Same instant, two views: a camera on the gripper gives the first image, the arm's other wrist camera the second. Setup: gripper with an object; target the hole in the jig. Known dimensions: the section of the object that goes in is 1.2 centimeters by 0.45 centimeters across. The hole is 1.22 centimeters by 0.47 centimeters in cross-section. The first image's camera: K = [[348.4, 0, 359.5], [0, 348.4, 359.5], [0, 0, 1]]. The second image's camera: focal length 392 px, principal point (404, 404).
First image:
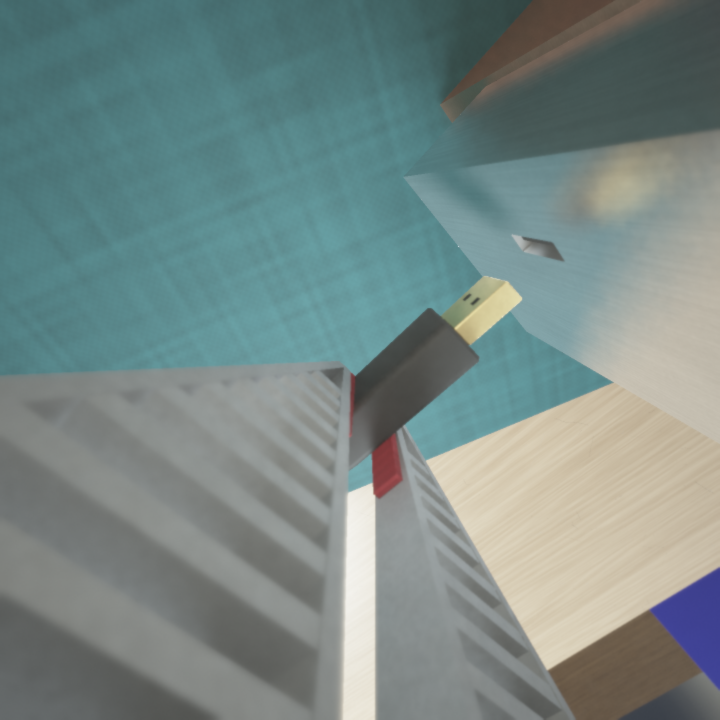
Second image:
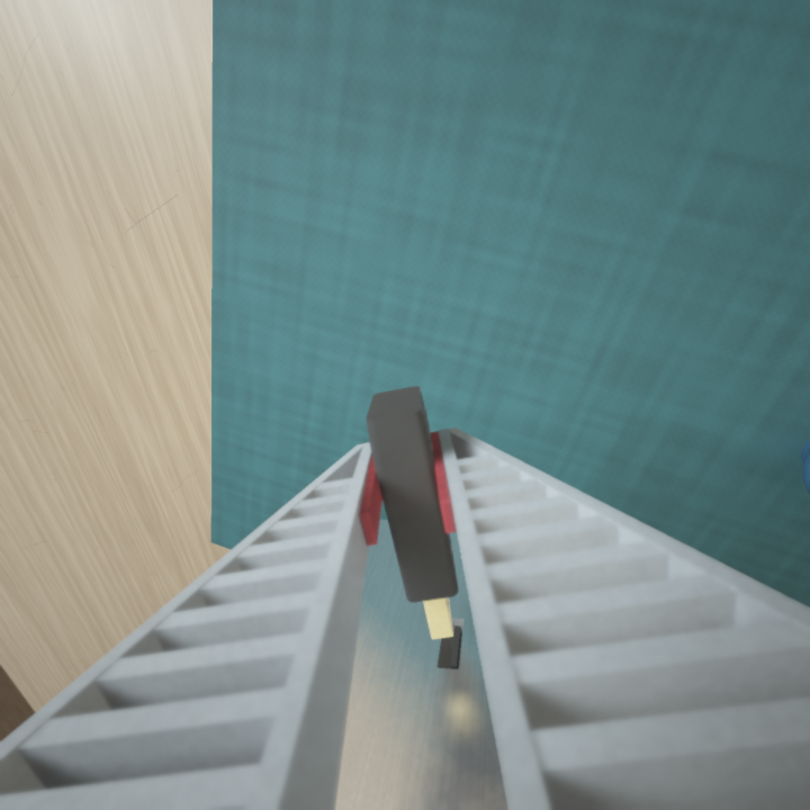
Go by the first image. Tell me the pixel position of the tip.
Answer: (502, 286)
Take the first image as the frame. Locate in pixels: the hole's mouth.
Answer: (536, 247)
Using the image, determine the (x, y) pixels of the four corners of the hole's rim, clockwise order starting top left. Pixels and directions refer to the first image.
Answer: (510, 234), (552, 242), (565, 262), (522, 251)
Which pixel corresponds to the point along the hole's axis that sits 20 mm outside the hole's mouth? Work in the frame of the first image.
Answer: (454, 324)
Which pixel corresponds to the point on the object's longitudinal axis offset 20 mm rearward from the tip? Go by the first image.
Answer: (422, 357)
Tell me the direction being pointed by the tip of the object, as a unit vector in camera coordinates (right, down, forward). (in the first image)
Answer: [0.71, -0.67, -0.23]
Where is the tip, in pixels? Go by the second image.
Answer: (440, 614)
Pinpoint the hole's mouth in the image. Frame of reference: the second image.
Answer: (451, 641)
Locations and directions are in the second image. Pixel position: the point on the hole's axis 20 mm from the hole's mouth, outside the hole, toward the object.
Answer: (435, 573)
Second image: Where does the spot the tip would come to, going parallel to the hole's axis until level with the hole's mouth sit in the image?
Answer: (447, 643)
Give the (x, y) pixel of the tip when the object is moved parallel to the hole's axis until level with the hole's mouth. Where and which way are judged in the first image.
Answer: (540, 250)
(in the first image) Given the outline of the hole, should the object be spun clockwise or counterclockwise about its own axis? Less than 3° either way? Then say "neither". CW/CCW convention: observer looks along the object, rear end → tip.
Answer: Clockwise
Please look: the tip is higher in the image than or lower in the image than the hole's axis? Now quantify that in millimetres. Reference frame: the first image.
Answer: 0.9 mm lower
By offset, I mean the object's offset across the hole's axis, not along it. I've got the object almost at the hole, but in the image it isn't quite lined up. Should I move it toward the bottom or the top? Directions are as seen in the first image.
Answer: top
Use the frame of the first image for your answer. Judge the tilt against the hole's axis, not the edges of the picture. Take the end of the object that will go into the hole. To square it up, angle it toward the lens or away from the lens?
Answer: Away from the lens
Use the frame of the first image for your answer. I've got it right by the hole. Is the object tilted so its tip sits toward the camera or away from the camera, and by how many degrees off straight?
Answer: Tip toward the camera, 2°
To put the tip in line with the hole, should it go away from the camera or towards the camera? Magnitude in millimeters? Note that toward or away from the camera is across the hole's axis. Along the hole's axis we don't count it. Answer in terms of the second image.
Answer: 0.2 mm away
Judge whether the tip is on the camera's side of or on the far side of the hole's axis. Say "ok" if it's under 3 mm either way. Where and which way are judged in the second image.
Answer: ok
